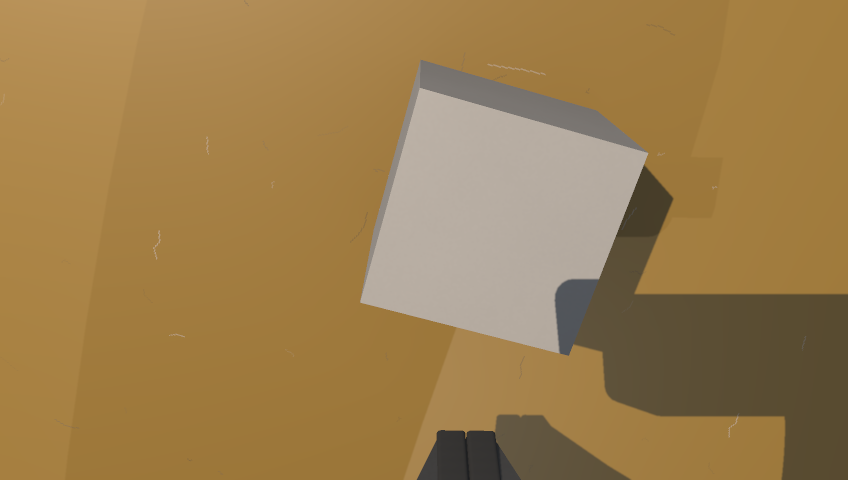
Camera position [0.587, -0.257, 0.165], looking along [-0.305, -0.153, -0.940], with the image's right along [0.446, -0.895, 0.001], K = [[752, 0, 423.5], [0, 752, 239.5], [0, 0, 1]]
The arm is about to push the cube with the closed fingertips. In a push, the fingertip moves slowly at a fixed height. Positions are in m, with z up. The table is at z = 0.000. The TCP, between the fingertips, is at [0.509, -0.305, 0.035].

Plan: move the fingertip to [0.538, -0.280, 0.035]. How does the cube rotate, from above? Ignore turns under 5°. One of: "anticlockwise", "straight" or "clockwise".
clockwise
